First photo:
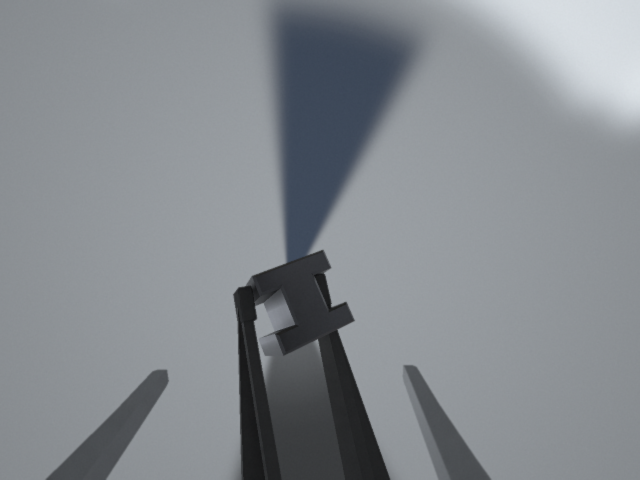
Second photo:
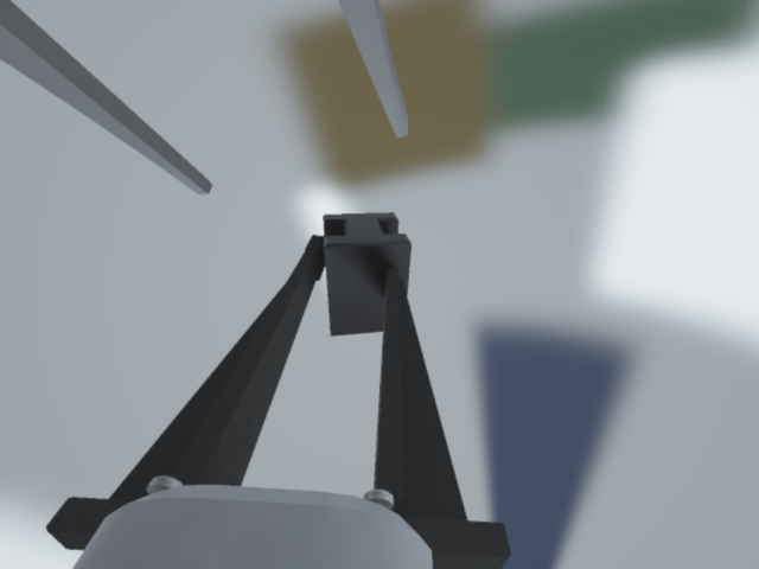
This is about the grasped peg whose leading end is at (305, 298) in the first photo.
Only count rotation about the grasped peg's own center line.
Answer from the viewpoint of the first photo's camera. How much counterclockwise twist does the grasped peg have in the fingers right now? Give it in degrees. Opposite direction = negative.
12

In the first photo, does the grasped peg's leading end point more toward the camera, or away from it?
Toward
